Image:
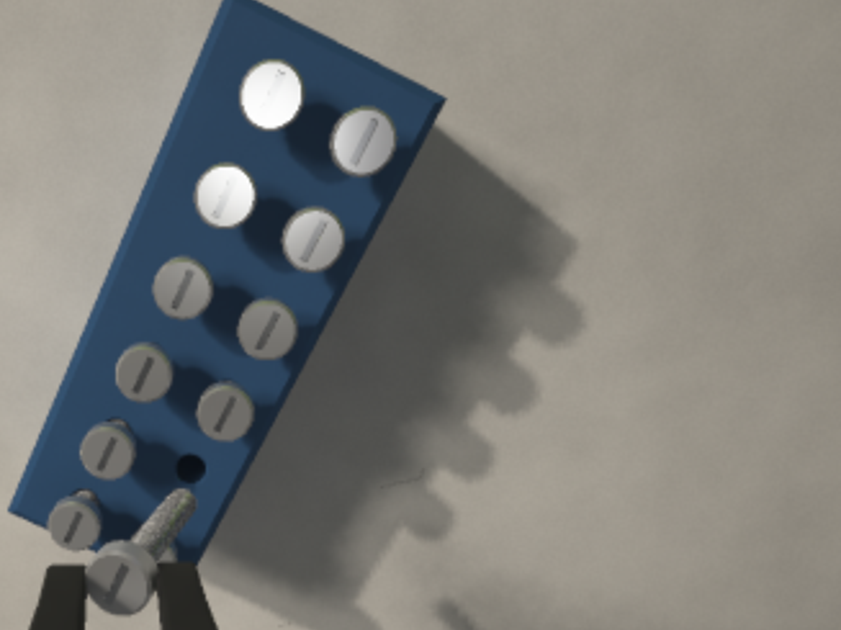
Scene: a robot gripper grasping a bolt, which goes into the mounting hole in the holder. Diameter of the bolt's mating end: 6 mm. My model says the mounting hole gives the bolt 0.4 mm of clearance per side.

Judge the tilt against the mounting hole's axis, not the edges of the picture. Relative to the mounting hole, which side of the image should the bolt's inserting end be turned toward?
Left

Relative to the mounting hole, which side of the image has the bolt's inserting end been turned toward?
Right

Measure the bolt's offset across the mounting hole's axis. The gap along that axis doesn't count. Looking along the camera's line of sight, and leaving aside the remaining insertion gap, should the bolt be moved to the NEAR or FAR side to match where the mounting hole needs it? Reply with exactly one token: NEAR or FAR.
FAR

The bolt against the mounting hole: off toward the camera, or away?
toward the camera

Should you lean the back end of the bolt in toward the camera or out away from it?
toward
